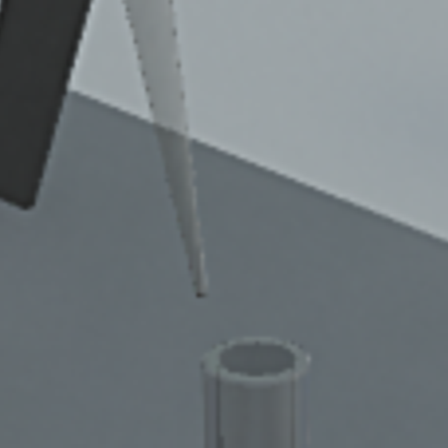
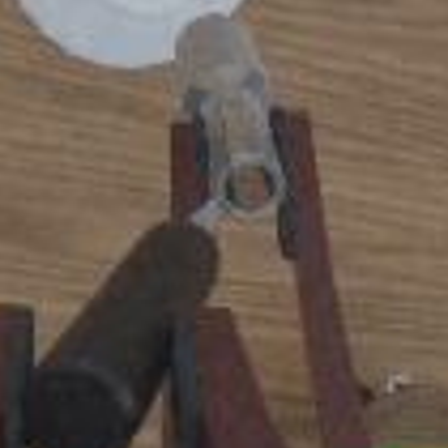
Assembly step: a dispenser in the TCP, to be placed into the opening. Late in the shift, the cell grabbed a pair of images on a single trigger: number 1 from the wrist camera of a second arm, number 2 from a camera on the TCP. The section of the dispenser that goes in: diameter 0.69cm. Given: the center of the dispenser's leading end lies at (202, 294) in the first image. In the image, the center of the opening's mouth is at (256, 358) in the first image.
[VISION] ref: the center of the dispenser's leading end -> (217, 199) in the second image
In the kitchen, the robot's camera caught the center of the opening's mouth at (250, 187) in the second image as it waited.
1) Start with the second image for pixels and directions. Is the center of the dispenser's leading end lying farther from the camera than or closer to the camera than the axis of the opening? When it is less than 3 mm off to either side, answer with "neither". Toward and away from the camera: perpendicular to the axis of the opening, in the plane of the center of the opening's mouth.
neither

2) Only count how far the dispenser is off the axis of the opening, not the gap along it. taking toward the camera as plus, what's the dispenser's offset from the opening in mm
+2 mm
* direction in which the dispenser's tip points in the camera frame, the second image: [0.19, -0.12, 0.97]

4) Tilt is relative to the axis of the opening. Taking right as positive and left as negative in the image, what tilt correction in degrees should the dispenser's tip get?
-8.2°

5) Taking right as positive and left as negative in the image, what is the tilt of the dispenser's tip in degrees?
8.2°
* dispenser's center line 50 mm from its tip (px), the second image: (176, 262)
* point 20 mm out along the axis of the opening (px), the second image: (260, 224)
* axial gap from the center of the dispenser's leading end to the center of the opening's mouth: 7 mm
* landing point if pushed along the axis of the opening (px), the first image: (203, 355)
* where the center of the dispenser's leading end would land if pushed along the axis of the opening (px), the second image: (215, 186)
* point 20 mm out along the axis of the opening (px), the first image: (256, 190)
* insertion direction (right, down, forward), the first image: [0.00, 0.91, 0.41]

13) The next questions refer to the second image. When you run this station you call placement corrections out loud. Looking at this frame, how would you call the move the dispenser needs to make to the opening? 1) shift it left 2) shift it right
2

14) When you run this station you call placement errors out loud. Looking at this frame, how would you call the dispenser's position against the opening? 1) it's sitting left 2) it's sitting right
1

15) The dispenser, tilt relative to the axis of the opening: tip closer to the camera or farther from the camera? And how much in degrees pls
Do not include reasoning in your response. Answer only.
farther, 9.9 degrees

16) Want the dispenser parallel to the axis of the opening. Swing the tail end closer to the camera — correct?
no
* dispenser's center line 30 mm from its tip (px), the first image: (152, 23)
